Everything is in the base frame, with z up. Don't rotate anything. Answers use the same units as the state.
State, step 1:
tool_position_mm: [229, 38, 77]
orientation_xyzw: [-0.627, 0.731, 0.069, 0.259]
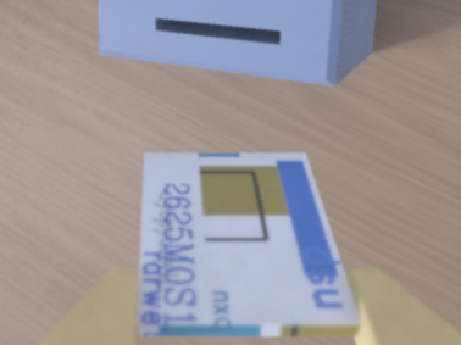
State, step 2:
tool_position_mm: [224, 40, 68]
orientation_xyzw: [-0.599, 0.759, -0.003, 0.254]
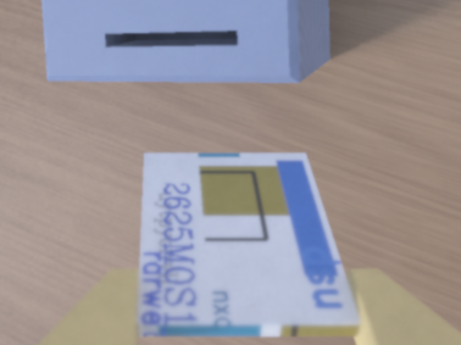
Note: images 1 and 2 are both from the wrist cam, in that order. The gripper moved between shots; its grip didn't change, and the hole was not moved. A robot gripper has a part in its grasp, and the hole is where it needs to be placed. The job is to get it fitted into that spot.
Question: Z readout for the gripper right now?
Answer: 68
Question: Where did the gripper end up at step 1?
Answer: [229, 38, 77]
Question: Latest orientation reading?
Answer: [-0.599, 0.759, -0.003, 0.254]
